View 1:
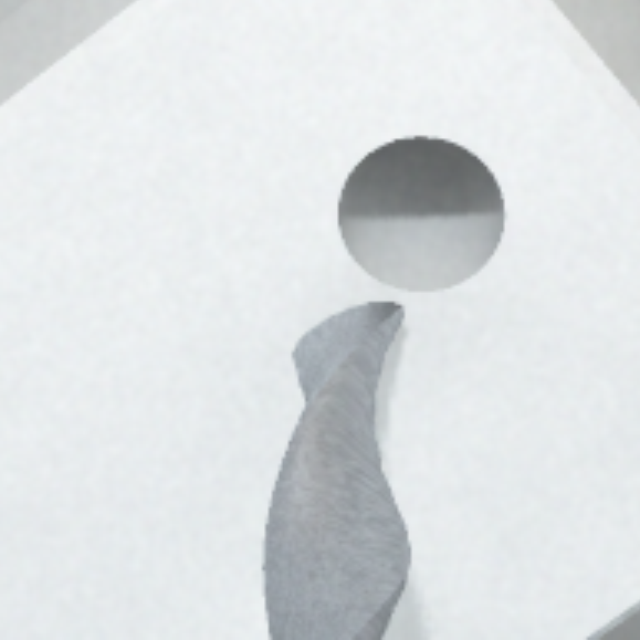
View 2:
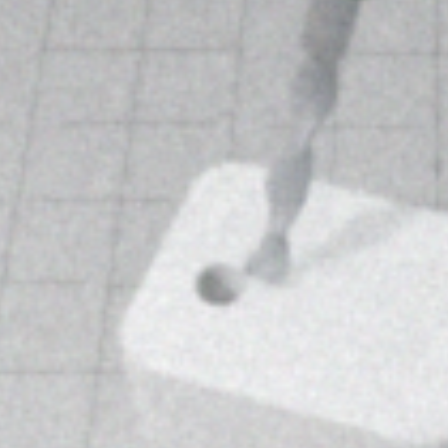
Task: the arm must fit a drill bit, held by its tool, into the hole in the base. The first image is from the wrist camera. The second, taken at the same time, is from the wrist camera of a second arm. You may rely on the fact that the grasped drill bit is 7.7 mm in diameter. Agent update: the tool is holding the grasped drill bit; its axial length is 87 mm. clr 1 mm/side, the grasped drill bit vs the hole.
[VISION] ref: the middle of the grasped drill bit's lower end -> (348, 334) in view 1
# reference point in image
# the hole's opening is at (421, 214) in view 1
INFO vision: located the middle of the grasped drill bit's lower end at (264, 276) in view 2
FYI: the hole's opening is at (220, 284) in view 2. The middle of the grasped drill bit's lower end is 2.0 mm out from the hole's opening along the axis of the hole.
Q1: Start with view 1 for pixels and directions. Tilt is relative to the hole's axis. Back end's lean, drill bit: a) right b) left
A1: a
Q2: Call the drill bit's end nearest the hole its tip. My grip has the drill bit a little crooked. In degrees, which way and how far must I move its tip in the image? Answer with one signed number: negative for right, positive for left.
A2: -2°
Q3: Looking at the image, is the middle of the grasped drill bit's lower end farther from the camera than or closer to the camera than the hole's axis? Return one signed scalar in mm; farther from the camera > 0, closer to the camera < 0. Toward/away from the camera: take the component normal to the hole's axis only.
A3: 7
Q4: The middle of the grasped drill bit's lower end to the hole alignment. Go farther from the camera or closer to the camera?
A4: closer
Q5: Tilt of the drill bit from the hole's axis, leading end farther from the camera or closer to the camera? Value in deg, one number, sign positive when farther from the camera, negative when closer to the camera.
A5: -17
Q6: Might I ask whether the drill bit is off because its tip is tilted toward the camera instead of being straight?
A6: Yes
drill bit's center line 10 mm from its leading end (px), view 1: (341, 472)
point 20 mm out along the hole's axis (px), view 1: (414, 396)
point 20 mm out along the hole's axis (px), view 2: (212, 207)
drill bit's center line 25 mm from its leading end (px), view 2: (293, 164)
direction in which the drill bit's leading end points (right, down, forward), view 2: [-0.20, 0.66, 0.72]
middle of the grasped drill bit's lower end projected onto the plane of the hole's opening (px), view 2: (264, 284)
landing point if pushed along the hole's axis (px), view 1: (349, 317)
